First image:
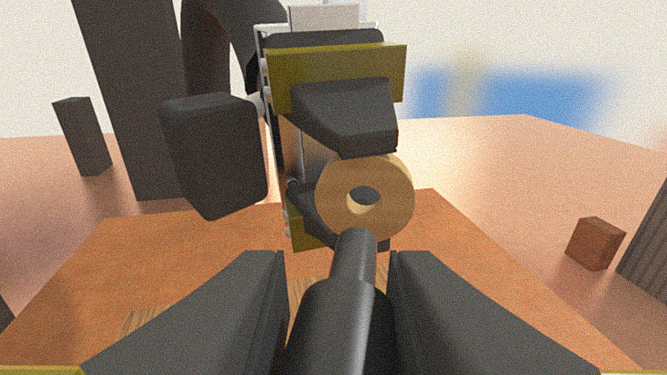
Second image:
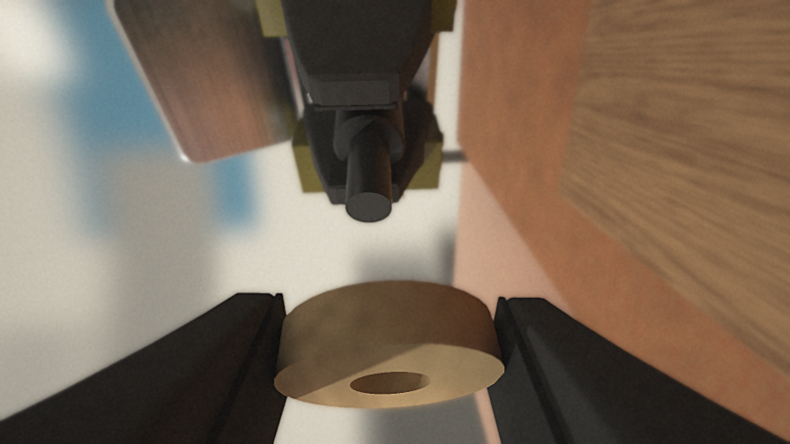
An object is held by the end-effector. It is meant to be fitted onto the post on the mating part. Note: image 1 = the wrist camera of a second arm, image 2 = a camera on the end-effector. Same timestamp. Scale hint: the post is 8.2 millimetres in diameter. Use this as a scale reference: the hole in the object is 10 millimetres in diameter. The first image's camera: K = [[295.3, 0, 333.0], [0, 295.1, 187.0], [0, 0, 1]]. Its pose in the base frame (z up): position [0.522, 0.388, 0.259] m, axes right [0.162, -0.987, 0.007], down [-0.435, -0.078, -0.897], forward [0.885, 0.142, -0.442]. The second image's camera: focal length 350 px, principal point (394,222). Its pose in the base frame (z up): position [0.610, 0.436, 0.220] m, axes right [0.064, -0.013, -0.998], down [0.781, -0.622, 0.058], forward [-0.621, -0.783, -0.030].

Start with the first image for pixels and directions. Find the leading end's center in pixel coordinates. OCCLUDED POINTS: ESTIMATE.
(363,202)
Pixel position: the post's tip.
(357,243)
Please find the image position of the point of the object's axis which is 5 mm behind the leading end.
(364,193)
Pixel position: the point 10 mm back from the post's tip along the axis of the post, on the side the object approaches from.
(361,216)
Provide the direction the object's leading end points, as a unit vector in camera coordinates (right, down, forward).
[-0.15, 0.44, -0.88]
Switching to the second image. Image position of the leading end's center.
(388,329)
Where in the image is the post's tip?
(368,208)
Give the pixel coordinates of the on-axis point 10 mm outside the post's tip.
(368,257)
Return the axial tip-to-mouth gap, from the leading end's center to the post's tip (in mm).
21.5 mm
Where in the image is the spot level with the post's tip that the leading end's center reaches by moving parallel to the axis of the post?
(385,207)
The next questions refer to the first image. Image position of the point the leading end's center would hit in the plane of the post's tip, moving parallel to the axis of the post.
(356,254)
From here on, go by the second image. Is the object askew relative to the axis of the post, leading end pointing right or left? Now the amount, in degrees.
Left, 1°
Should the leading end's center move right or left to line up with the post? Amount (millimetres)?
Left, 2.8 mm
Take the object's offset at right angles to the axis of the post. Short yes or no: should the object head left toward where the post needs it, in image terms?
Yes
